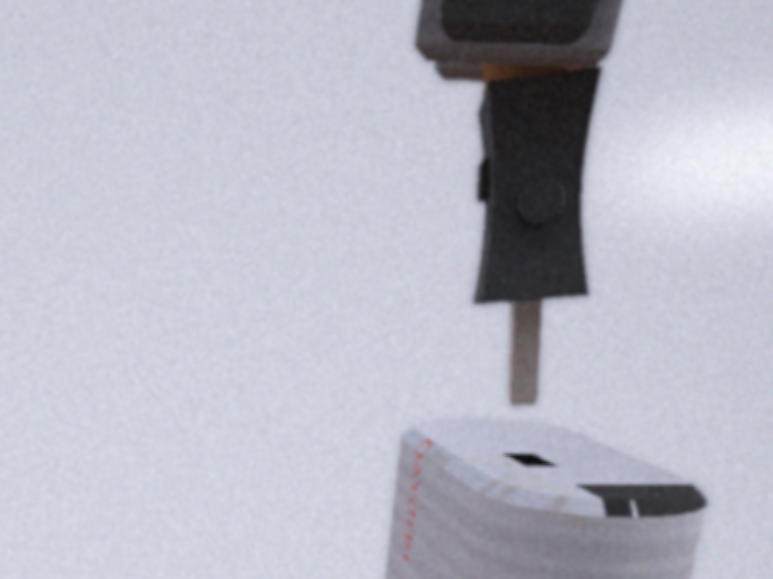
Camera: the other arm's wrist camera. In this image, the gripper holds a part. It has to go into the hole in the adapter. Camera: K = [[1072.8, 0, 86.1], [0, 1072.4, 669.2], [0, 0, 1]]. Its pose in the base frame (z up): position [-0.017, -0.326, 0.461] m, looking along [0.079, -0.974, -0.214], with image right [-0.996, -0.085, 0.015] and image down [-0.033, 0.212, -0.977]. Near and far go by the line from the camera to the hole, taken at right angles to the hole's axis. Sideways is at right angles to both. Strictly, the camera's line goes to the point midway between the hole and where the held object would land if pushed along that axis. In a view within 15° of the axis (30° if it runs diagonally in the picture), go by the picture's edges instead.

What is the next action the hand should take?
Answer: Tilt the part's back end 6.1° right and 3.1° towards the camera, pivoting on its leading end. Roll it 15.8° counterclockwise, as seen from its back end. Move the part 1 mm right. Then slide it straight in.
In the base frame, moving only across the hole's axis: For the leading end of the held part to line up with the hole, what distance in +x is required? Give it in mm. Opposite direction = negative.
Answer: -1
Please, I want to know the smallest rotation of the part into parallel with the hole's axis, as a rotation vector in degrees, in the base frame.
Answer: [-5, -5, 1]
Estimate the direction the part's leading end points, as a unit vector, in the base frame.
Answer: [-0.08, -0.10, -0.99]
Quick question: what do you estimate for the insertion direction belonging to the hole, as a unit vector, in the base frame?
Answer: [0.00, -0.18, -0.98]
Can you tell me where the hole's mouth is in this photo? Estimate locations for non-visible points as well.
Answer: (529, 459)
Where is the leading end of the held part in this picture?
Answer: (521, 403)
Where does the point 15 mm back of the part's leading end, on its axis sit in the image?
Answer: (530, 183)
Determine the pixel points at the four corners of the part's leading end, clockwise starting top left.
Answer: (507, 402), (530, 401), (536, 405), (512, 406)
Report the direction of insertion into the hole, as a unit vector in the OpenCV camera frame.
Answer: [0.00, 0.92, 0.39]
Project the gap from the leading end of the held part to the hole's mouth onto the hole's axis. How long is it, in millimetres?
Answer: 4 mm
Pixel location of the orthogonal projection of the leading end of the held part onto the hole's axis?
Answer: (538, 404)
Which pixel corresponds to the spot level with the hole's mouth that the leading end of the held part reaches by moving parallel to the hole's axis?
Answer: (512, 459)
